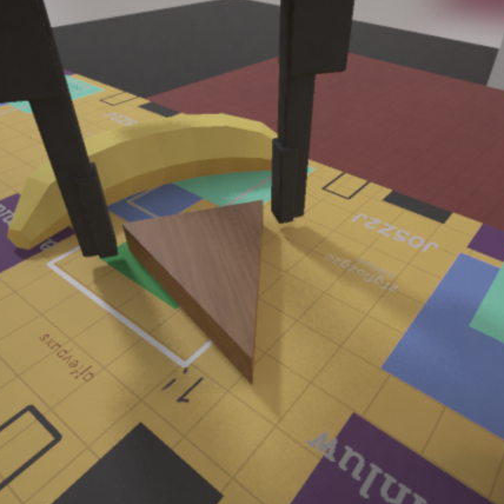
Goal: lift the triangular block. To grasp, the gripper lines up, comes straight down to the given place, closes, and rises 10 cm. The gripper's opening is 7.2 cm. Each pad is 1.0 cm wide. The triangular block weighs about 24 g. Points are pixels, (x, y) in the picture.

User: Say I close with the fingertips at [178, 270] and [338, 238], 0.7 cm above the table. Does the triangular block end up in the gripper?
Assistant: No
